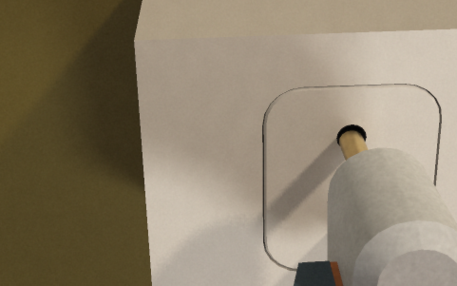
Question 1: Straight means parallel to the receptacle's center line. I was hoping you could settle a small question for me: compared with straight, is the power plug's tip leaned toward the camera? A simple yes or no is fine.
No
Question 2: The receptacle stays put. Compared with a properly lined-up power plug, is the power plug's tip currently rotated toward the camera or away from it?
The tip is rotated 2° away from the camera.
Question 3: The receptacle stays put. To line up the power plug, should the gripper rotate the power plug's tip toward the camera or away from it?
Rotate the tip 2° toward the camera.
